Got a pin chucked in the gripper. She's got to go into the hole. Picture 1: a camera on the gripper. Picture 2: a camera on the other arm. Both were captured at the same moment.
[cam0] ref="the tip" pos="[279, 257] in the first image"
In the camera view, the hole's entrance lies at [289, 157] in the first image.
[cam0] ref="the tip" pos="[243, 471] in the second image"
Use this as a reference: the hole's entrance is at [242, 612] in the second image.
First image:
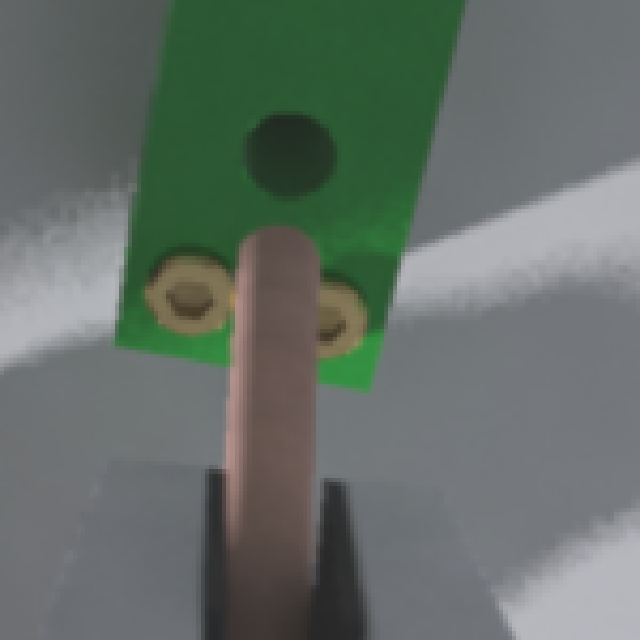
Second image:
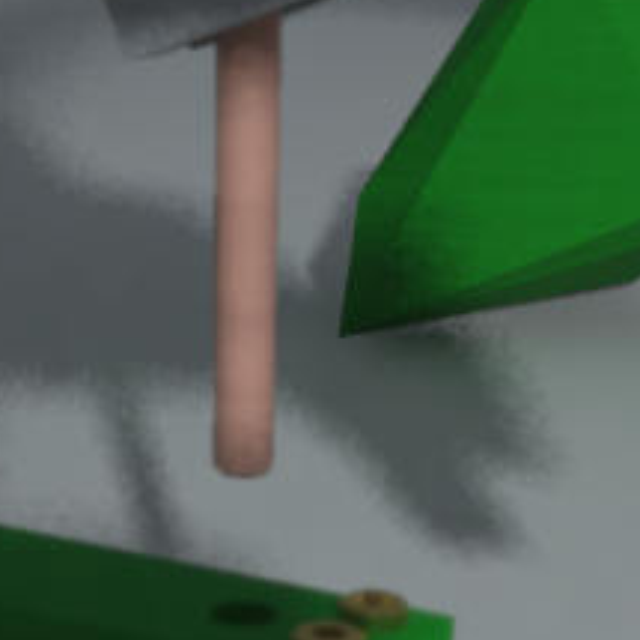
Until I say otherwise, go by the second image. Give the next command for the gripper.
It's lined up and straight, so slide it straight in.
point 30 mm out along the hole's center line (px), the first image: [278, 426]
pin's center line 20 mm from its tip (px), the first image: [270, 448]
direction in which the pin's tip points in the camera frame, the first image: [0.01, -0.68, 0.73]
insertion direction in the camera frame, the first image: [0.01, -0.68, 0.73]
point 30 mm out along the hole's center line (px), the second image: [248, 243]
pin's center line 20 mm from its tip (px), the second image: [246, 214]
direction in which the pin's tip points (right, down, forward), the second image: [-0.04, 0.90, 0.43]
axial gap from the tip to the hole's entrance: 12.2 mm
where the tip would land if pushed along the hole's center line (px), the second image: [241, 614]
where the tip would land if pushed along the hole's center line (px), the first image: [283, 156]
